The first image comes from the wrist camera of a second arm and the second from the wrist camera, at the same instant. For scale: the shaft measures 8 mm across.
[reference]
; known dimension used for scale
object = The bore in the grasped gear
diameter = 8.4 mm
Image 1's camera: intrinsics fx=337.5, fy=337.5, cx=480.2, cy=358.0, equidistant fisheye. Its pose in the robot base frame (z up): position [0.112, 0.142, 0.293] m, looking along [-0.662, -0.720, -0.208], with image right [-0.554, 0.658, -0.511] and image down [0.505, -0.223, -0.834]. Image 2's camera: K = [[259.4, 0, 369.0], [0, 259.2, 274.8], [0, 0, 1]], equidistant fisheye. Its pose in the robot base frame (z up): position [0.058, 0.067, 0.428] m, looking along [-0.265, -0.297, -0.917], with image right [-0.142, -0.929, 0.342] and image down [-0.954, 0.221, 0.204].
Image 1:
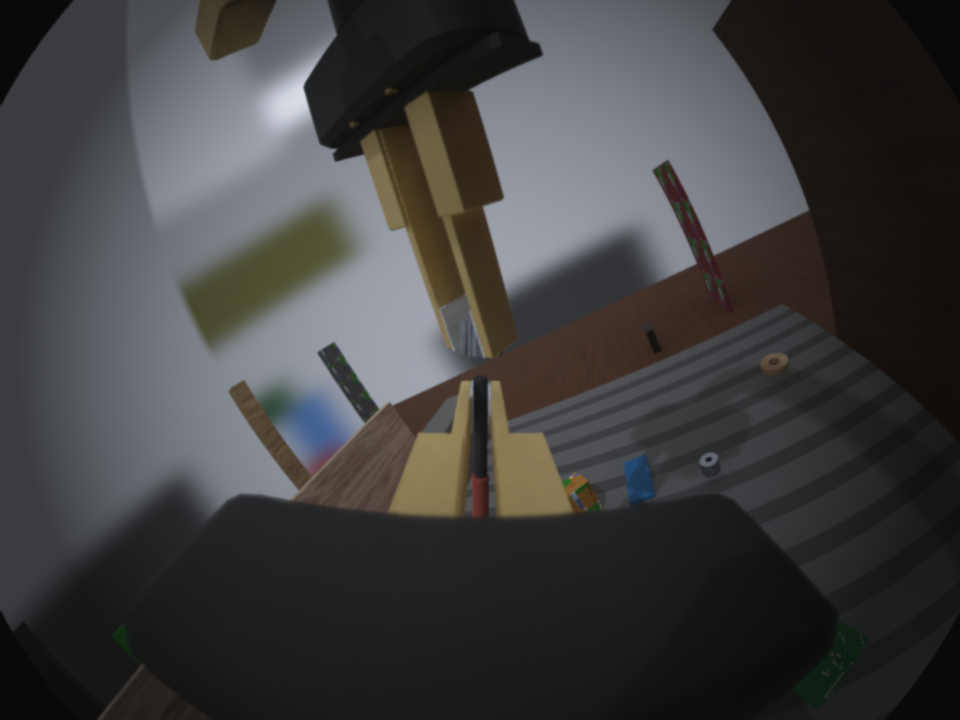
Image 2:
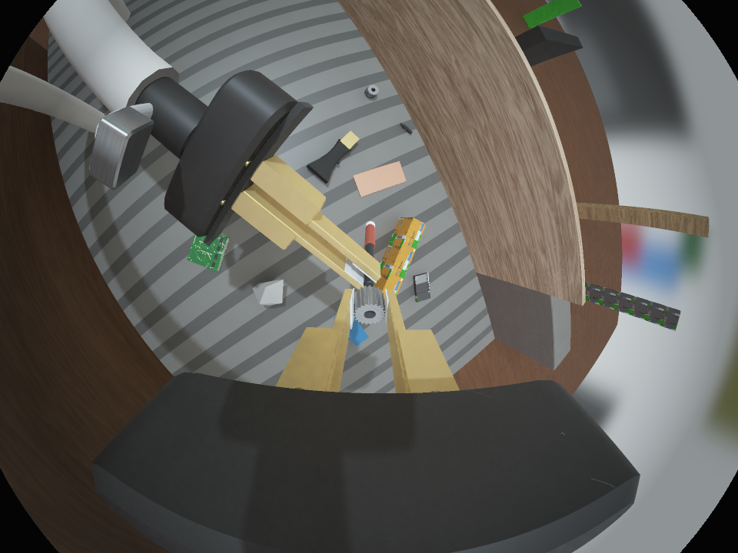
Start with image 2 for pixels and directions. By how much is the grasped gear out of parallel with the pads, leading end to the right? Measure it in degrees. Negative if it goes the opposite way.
-4
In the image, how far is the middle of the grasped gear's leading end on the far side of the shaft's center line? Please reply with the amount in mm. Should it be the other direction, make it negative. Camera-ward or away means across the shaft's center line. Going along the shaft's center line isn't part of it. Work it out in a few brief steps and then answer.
Image 2: leading end at (368, 296), shaft at (368, 285)
Image 1: leading end at (480, 354), shaft at (480, 377)
Let g be the gap along the axis, d the offset away from image 2's camera, and s the offset to the right in image 2
s ≈ 0.0 mm
In image 2 it looks 7.7 mm out along the axis: 0.61 g + 0.79 d = 7.7
In image 1 it looks 11.8 mm out along the axis: 0.96 g + 0.2 d + 0.21 s = 11.8
Solving: g = 12.2 mm, d = 0.3 mm
Final answer: +0.3
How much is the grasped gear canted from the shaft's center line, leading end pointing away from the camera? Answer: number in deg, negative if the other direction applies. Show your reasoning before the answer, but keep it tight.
Leading end at (368, 296)
10 mm back along its center line: (369, 306)
If it were straight, that would be at (368, 305)
The difference has a component of 1.1 px further from the camera
At about 1.05 px/mm, that's 1.1 / 1.05 = 1.0 mm
Its tail end leans asin(1.0 / 10) = 6° that way, so its leading end points nearer to the camera
Final answer: -6
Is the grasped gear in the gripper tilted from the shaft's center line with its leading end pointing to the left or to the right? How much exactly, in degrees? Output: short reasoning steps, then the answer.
Leading end at (368, 296)
10 mm back along its center line: (369, 306)
If it were straight, that would be at (368, 305)
The difference has a component of 1.0 px to the right
At about 1.42 px/mm, that's 1.0 / 1.42 = 0.7 mm
Its tail end leans asin(0.7 / 10) = 4° that way, so its leading end points to the left
Final answer: Left, 4°
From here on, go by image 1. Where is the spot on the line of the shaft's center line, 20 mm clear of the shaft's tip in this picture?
(480, 340)
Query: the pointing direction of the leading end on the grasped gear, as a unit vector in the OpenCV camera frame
[-0.02, 0.99, 0.11]
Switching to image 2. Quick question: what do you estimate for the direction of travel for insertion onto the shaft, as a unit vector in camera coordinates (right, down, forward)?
[0.01, -0.58, 0.81]
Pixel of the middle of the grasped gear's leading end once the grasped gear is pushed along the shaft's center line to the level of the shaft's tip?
(368, 285)
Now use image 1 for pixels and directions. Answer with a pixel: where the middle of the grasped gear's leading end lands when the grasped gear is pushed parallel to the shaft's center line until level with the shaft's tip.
(480, 377)
